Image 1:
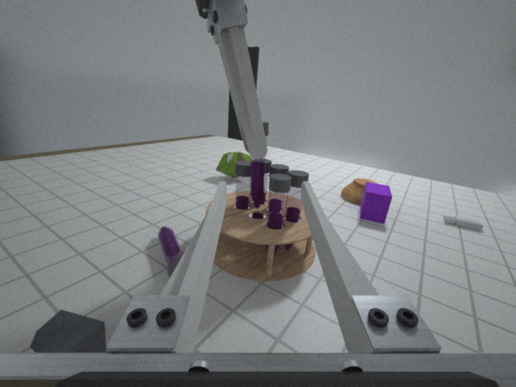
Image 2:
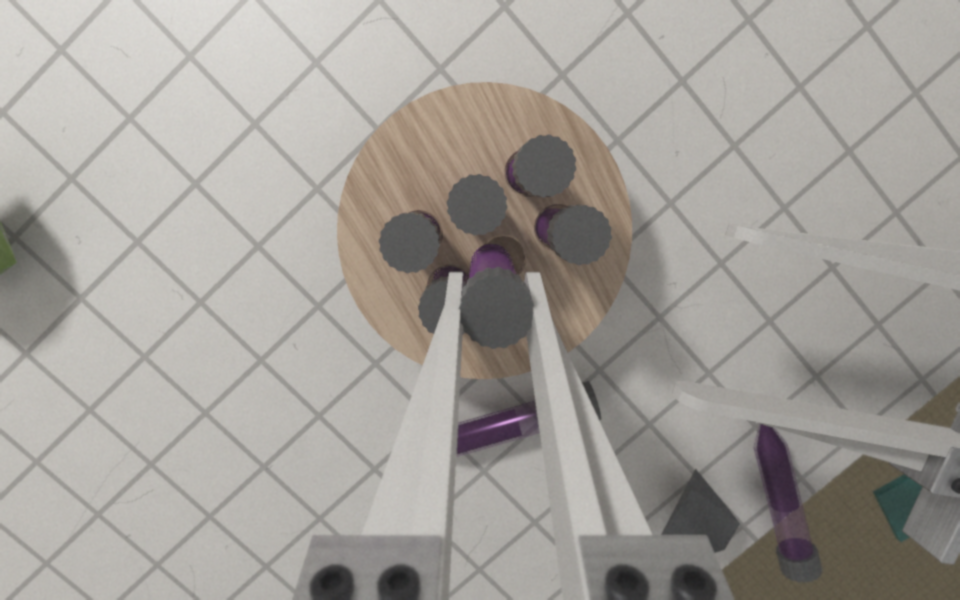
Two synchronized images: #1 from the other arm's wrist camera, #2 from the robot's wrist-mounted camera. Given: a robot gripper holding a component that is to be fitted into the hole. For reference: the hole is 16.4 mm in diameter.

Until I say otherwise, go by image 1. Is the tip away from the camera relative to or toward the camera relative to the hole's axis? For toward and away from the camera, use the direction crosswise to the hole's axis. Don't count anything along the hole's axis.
Away
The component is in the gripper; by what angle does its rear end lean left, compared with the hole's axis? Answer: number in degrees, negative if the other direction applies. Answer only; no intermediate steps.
4
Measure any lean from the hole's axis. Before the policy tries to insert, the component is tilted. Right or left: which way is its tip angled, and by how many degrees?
Right, 4 degrees
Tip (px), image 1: x=257, y=208
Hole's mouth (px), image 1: x=257, y=214
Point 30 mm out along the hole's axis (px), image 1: x=260, y=184
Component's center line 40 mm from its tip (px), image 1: x=257, y=167
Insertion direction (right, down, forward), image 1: [-0.08, 0.93, 0.36]
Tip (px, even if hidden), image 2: x=490, y=258
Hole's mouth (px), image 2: x=503, y=258
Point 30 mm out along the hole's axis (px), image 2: x=510, y=267
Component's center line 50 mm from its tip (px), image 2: x=493, y=286
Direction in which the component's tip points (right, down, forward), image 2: [0.00, -0.23, 0.97]
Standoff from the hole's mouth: 4 mm
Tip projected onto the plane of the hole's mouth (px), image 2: x=490, y=256
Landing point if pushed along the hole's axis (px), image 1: x=256, y=212
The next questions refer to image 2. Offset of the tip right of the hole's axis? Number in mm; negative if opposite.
-5
